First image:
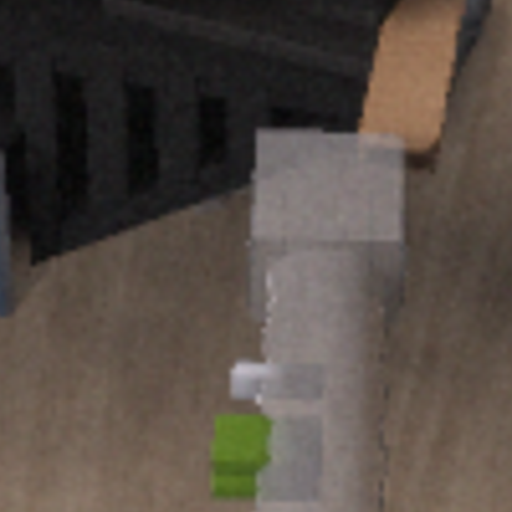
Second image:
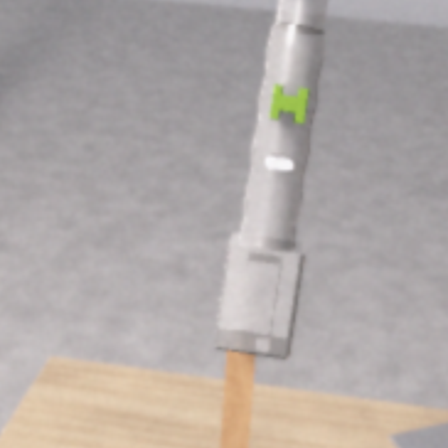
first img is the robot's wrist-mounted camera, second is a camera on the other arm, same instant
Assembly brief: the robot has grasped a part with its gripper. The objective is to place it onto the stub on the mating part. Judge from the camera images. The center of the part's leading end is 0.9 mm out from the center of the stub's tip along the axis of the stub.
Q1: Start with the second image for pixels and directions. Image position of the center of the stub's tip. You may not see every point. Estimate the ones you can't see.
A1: [242, 336]

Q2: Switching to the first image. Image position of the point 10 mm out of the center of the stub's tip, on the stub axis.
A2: [377, 253]

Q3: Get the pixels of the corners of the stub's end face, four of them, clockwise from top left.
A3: [368, 145], [425, 152], [424, 170], [367, 163]

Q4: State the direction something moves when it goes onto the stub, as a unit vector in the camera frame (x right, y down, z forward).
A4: [0.09, -0.56, 0.83]

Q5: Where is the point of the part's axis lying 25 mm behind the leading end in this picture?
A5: [321, 466]

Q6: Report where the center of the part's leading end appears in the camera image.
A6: [330, 171]

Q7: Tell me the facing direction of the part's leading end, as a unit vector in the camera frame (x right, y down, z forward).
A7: [-0.03, -0.63, 0.78]

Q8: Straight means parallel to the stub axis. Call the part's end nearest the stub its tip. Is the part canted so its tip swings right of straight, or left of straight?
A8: Left

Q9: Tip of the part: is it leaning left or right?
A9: Left.

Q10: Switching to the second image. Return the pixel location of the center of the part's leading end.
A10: [252, 343]

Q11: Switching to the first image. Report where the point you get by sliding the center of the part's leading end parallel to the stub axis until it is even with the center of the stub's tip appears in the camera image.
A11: [332, 162]

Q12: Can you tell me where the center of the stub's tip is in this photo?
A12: [396, 157]

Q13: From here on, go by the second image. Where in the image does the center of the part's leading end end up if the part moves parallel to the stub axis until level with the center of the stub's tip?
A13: [251, 351]

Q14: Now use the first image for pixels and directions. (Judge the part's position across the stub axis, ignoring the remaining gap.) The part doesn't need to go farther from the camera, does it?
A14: No, it doesn't.

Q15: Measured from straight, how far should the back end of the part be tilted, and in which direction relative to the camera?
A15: 3.4°, toward the camera

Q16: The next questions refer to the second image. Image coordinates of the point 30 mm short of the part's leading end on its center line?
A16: [296, 50]

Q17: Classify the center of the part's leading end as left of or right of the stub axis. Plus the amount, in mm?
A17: Right, 1.0 mm

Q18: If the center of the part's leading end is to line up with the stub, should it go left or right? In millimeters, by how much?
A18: Left, 1.0 mm

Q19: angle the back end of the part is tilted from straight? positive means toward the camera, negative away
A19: -7.3°

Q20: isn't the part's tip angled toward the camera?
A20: yes
